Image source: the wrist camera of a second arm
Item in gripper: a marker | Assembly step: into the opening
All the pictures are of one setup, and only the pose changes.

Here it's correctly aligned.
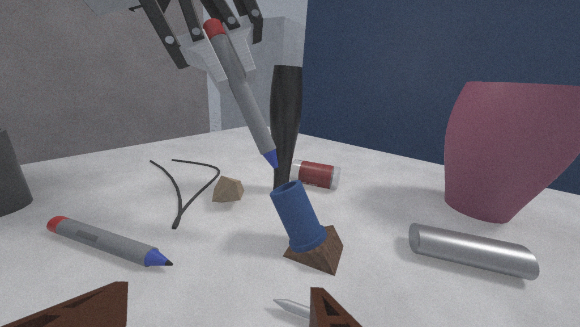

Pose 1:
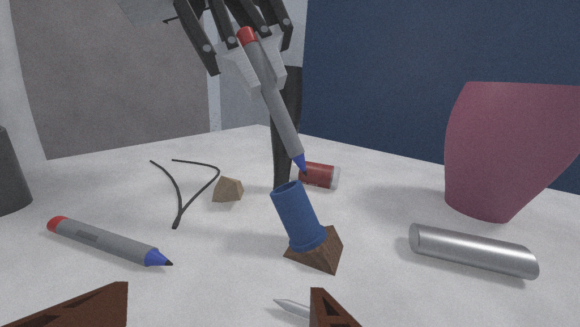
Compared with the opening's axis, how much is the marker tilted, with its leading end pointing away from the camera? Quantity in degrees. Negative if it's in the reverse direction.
0

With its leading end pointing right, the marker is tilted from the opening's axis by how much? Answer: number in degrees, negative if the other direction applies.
0
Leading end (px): (306, 176)
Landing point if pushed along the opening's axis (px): (306, 176)
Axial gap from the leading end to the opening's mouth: 0.5 mm

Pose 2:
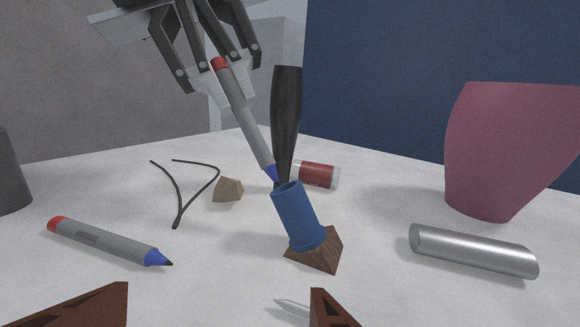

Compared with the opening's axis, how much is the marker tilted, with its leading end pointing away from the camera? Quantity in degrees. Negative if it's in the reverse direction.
-10

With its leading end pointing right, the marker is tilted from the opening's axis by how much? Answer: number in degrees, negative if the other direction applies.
2
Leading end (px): (279, 186)
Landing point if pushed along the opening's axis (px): (279, 187)
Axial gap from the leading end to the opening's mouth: 0.7 mm

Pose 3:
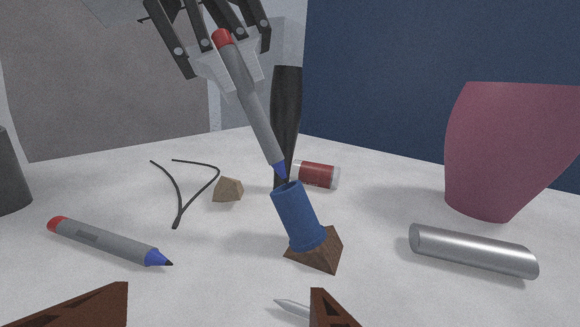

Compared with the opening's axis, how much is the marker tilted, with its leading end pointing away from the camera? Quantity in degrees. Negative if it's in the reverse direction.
0

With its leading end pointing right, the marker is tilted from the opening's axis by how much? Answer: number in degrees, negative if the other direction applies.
0
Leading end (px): (286, 183)
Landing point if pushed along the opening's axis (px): (288, 186)
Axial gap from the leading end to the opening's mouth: 2.4 mm

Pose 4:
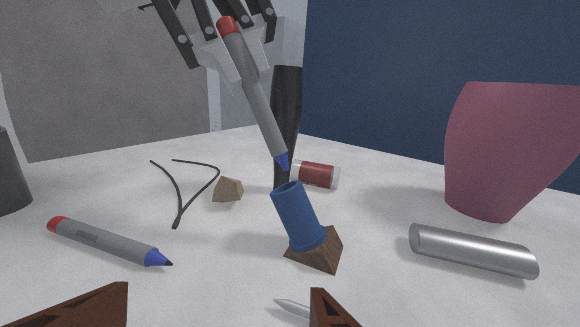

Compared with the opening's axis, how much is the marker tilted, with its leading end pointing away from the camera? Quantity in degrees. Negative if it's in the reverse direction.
2

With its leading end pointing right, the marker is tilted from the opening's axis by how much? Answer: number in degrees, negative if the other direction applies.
-1
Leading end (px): (289, 175)
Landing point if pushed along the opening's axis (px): (293, 184)
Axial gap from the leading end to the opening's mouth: 6.3 mm

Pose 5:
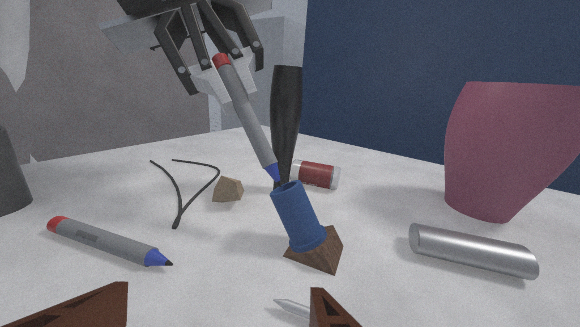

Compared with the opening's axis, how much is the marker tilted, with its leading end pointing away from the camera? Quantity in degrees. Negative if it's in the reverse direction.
-12

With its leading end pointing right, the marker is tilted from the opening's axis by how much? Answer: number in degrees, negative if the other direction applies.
1
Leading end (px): (280, 186)
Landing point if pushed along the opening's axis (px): (281, 188)
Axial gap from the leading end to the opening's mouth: 1.6 mm

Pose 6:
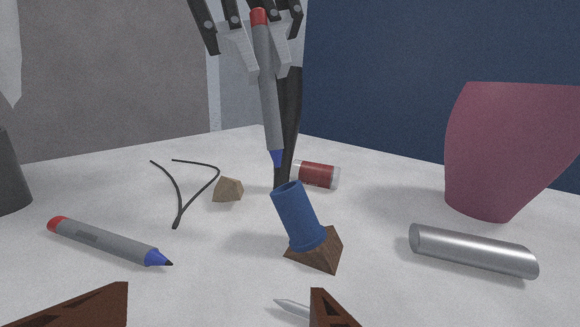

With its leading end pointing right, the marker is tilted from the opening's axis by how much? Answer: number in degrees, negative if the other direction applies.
-17
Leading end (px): (278, 173)
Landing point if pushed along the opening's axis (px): (285, 187)
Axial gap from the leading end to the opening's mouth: 10.5 mm

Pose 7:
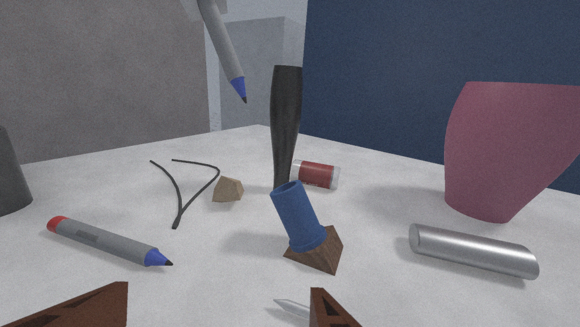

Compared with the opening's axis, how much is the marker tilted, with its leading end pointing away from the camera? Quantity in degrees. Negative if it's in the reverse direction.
0

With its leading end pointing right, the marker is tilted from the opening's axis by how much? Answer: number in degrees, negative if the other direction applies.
-3
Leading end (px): (246, 103)
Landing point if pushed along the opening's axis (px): (283, 185)
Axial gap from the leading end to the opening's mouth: 60.8 mm
